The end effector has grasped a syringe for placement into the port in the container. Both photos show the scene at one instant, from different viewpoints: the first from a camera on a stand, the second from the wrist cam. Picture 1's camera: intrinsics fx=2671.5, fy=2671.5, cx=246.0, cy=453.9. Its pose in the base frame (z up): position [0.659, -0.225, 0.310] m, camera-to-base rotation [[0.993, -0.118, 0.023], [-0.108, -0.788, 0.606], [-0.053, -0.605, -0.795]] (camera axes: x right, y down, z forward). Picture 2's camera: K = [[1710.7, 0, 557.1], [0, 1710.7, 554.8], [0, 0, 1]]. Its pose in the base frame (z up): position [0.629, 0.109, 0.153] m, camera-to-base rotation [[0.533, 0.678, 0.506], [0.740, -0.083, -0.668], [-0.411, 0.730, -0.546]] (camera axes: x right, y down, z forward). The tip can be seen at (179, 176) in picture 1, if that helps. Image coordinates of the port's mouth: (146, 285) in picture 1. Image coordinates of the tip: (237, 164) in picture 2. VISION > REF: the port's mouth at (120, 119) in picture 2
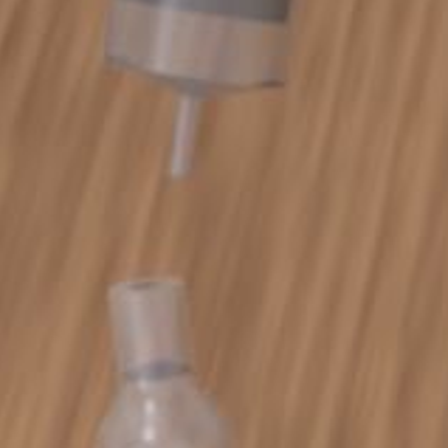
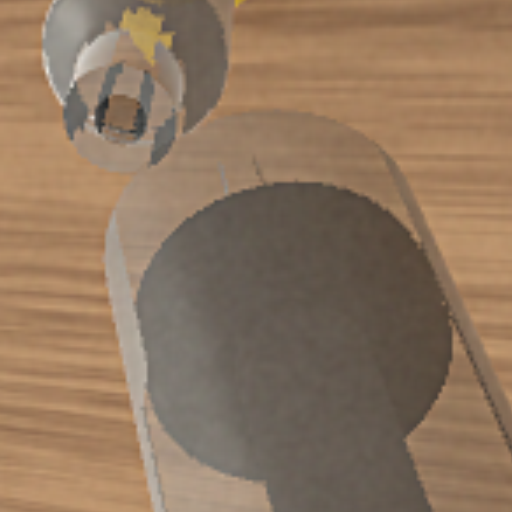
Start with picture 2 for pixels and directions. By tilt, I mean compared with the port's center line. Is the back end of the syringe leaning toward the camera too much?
No
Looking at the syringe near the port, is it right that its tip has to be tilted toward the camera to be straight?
No
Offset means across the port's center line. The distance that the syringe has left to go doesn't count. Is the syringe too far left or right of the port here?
right
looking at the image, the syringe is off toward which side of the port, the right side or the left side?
the right side
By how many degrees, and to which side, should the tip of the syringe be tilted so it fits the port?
12° to the right
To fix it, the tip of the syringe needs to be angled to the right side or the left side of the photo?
It needs to be angled to the right side.
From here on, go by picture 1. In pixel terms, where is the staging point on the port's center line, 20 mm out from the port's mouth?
(127, 122)
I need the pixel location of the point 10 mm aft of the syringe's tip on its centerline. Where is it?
(190, 95)
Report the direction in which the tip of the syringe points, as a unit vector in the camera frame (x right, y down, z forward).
[-0.15, 0.97, 0.20]
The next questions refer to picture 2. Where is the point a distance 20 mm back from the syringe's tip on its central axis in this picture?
(285, 308)
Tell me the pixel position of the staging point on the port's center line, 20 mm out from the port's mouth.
(100, 203)
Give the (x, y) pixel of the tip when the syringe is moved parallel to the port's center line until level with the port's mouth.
(240, 118)
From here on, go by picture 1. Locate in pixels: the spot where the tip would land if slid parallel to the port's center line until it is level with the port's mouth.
(189, 268)
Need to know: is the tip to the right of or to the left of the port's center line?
right
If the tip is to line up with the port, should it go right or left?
left
